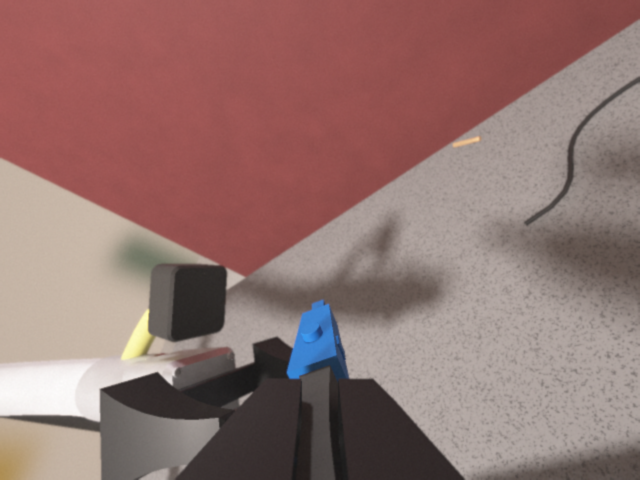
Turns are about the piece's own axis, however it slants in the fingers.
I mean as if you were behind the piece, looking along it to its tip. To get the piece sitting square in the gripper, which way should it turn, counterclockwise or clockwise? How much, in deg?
clockwise, 22°
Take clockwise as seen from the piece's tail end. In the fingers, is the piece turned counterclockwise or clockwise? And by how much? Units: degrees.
counterclockwise, 22°
